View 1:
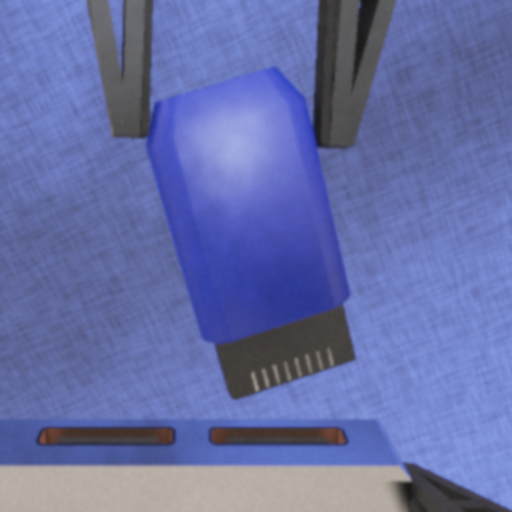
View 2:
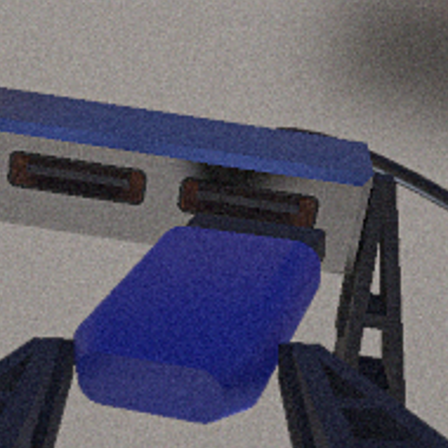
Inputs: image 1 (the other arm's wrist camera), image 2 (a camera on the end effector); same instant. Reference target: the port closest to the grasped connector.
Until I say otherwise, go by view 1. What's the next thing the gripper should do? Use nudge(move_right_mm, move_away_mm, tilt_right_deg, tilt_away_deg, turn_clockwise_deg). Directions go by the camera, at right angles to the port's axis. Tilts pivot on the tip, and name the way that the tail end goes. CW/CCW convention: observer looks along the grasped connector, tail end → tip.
nudge(-2.0, -0.7, 16, 0, 9)
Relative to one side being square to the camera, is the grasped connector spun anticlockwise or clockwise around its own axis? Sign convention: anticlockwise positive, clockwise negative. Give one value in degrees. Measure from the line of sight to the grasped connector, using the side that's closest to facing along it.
11
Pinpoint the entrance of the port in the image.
(277,436)
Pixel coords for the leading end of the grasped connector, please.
(291,376)
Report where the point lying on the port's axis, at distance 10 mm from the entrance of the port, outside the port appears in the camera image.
(279,385)
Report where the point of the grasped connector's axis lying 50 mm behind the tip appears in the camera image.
(217,92)
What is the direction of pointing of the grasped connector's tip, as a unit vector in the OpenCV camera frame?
[0.28, 0.92, 0.27]
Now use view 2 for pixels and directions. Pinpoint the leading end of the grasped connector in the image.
(258,235)
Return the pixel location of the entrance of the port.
(247,204)
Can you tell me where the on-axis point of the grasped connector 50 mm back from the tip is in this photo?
(152,382)
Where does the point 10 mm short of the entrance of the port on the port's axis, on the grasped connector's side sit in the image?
(246,230)
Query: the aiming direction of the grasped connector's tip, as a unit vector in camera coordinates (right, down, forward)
[0.34, -0.28, 0.90]
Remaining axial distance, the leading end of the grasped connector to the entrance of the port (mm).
11.6 mm
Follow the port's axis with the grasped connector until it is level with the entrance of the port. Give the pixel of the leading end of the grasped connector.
(259,204)
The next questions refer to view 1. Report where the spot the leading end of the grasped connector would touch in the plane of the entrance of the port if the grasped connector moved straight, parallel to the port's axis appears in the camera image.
(288,435)
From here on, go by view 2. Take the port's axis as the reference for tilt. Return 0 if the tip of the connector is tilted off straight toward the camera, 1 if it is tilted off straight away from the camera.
1
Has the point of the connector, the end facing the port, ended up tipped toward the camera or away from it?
Away from it
